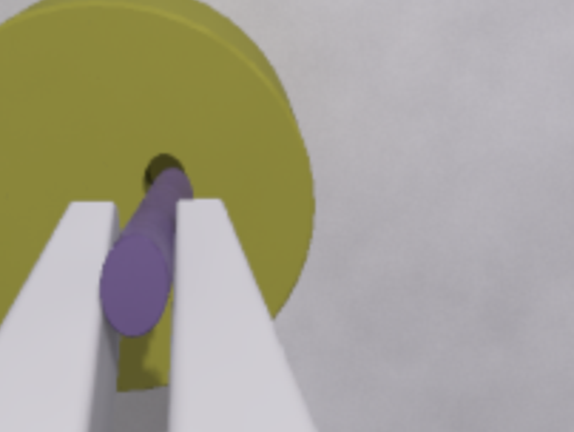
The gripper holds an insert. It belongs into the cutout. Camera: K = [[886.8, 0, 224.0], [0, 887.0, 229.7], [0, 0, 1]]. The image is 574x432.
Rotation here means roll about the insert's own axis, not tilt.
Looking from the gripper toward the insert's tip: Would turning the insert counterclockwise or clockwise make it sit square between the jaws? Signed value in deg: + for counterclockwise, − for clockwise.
+6
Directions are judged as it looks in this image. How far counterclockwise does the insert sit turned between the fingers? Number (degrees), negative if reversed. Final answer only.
-6
